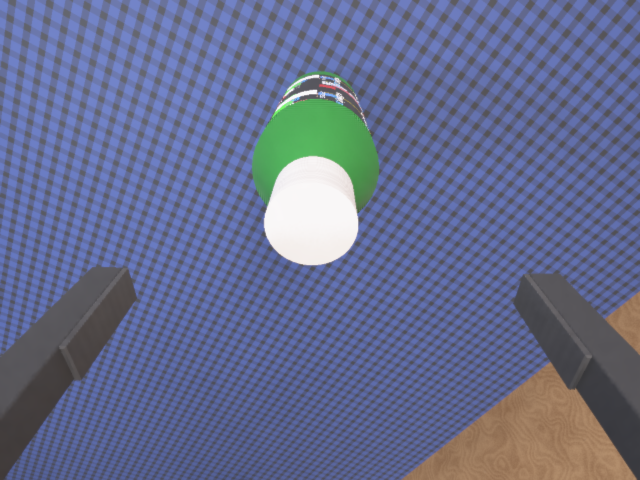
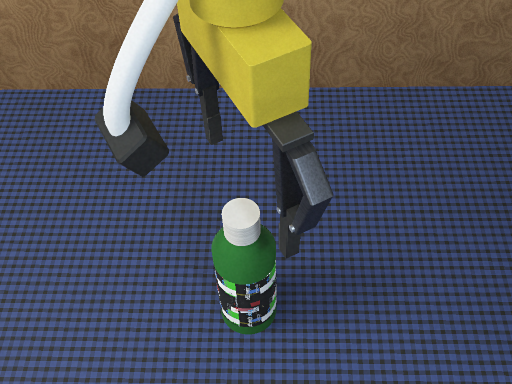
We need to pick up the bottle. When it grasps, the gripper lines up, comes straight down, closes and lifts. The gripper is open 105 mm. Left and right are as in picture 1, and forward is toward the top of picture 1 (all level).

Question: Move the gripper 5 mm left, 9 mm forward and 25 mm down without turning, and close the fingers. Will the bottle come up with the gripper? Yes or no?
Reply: Yes

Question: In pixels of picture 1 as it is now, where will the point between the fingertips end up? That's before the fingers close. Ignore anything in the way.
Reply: [308, 214]
